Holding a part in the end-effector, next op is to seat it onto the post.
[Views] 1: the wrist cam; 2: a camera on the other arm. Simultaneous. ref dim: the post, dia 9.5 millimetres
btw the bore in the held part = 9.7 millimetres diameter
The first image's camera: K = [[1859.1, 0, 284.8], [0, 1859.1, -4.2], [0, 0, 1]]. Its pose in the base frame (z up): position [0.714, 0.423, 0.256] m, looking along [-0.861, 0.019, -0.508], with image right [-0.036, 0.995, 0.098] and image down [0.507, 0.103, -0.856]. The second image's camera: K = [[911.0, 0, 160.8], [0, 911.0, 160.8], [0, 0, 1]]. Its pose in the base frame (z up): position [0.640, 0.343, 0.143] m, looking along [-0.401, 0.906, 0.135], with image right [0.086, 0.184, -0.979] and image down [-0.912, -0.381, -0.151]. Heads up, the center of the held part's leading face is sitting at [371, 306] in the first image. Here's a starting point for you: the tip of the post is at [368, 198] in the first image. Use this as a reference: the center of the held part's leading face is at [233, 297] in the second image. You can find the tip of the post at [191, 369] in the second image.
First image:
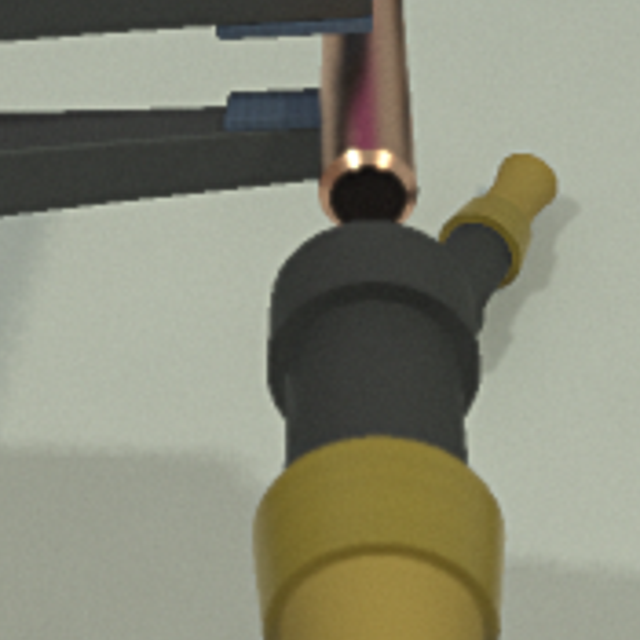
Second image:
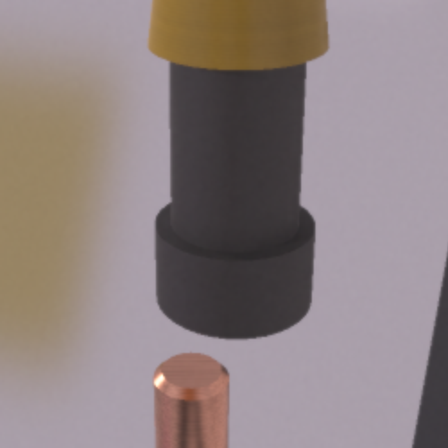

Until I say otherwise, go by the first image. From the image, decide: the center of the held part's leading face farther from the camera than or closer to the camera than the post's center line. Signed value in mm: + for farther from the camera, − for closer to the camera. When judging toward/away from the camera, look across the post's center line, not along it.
+5
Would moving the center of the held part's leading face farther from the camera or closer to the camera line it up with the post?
Closer
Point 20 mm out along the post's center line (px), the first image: [371, 319]
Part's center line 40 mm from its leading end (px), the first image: [380, 623]
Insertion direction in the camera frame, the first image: [0.03, -0.42, 0.91]
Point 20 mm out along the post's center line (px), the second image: [190, 226]
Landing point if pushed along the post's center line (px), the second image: [232, 370]
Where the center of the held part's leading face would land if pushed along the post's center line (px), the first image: [369, 244]
